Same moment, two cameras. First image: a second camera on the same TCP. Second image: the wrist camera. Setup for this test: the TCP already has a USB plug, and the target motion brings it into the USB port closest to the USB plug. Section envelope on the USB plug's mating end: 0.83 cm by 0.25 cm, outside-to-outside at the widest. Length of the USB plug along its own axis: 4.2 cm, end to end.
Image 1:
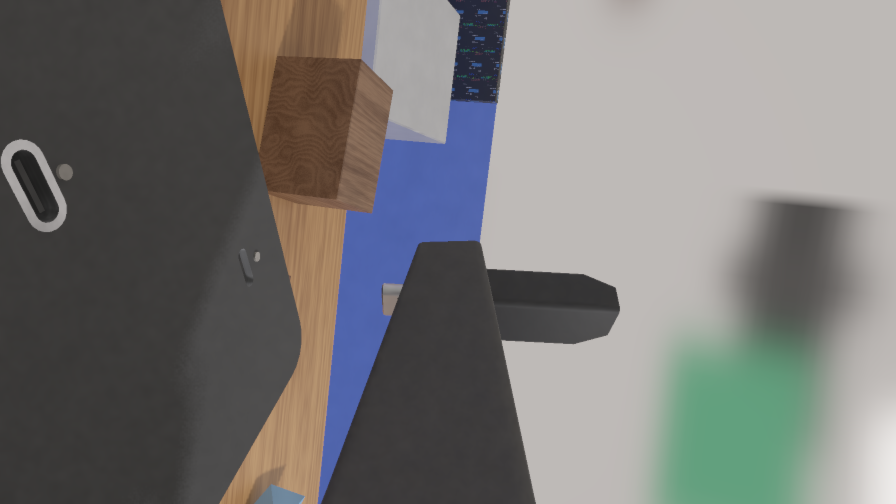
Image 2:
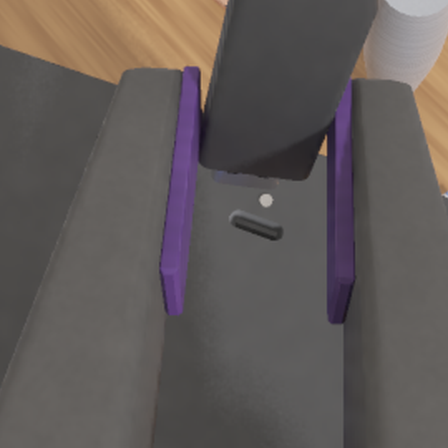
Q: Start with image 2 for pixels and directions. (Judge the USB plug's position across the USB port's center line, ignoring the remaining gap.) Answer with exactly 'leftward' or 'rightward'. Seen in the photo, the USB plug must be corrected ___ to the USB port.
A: rightward

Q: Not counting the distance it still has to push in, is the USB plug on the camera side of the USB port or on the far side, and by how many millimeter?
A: On the camera side, 6 mm.

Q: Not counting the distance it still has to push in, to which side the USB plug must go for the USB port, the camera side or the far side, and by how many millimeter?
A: To the far side, 6 mm.

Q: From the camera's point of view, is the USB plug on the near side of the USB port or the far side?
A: The near side.

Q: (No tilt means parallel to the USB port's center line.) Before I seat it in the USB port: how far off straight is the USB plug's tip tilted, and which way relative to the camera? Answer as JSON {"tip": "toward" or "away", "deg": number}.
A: {"tip": "toward", "deg": 7}

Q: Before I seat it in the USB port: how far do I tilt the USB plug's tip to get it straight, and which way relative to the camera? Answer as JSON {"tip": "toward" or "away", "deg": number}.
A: {"tip": "away", "deg": 7}

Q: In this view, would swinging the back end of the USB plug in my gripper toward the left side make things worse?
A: No

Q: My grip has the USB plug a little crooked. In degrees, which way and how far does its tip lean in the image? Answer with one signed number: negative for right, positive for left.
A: 9°

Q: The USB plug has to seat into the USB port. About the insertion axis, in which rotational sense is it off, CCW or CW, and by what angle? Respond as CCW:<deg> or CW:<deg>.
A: CCW:17

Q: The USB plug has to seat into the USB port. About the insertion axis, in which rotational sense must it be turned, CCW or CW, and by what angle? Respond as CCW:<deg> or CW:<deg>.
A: CW:17
